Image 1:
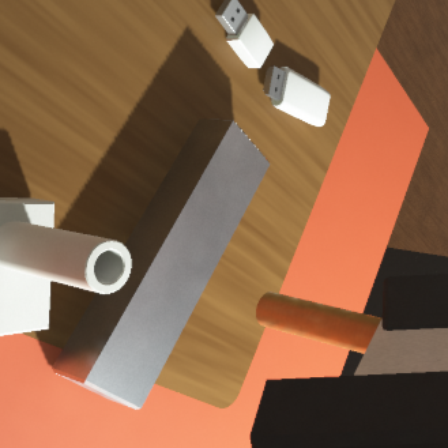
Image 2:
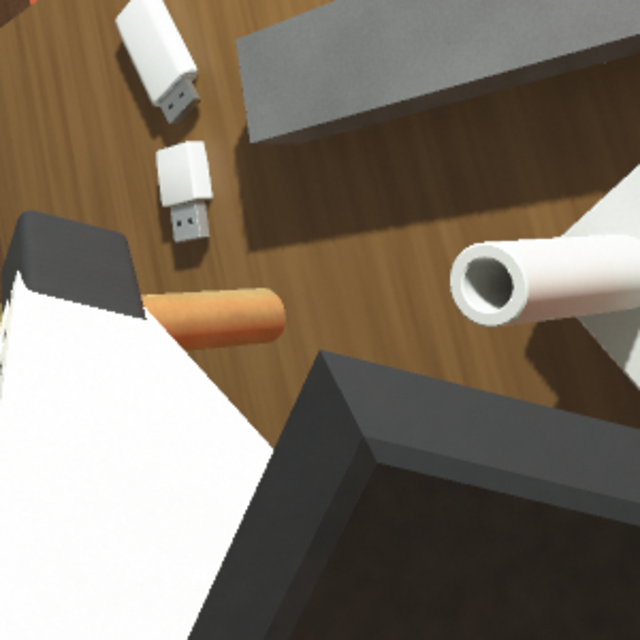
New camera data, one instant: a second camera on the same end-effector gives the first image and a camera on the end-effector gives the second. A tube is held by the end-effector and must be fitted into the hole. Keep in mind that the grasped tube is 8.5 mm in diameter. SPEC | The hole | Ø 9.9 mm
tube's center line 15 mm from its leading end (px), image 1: (317, 321)
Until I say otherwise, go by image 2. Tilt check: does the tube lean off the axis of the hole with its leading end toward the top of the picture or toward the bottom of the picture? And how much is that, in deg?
1° down
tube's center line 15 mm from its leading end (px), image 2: (193, 321)
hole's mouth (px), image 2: (486, 284)
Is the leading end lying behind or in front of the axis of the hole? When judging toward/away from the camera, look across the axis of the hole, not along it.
in front
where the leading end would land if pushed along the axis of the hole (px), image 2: (497, 291)
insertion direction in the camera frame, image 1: [-0.85, -0.13, 0.52]
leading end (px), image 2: (264, 315)
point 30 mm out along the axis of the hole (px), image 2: (384, 294)
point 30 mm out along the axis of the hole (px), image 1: (182, 283)
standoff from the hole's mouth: 6.2 cm
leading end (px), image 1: (267, 308)
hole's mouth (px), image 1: (109, 267)
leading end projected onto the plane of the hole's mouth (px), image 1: (102, 270)
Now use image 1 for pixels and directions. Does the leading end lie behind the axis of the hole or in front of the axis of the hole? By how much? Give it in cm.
0.2 cm in front
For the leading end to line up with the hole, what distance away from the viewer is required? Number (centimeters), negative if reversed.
0.2
